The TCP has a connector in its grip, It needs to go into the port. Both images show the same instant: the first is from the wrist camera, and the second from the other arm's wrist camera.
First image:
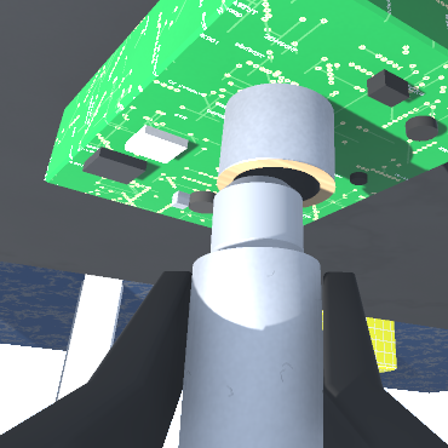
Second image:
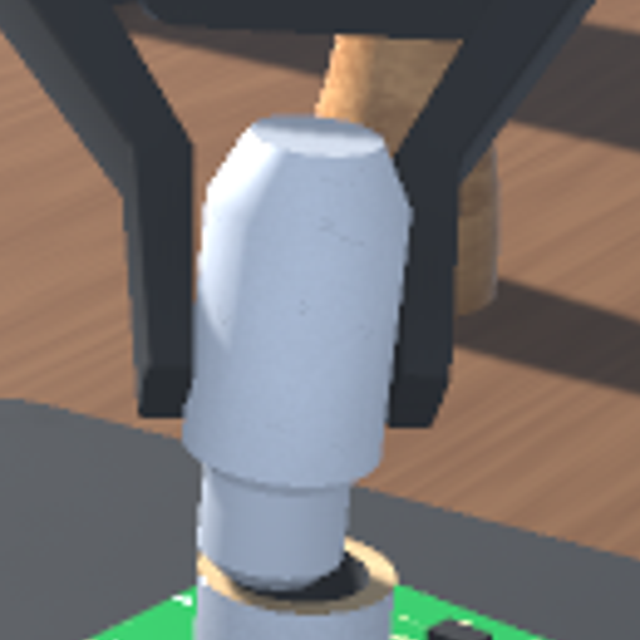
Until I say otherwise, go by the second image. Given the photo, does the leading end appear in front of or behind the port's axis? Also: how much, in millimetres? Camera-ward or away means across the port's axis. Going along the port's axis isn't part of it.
In front, 1 mm
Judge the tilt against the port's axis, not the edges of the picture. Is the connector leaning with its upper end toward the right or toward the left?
Its upper end is leaning toward the right.
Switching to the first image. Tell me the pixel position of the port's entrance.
(276, 186)
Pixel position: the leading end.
(258, 189)
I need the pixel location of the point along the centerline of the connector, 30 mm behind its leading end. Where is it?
(254, 375)
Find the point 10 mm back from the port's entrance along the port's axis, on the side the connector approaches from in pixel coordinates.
(273, 241)
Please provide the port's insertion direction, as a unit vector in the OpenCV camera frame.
[0.02, -0.84, 0.55]
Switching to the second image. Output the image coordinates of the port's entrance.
(296, 570)
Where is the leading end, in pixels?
(267, 567)
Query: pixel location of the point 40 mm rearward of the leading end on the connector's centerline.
(307, 210)
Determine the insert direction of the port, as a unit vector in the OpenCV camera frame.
[-0.02, 0.95, 0.32]
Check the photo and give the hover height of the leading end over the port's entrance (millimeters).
0 mm
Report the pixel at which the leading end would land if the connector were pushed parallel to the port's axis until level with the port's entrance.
(266, 570)
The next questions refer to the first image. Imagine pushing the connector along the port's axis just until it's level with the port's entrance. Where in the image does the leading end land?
(258, 187)
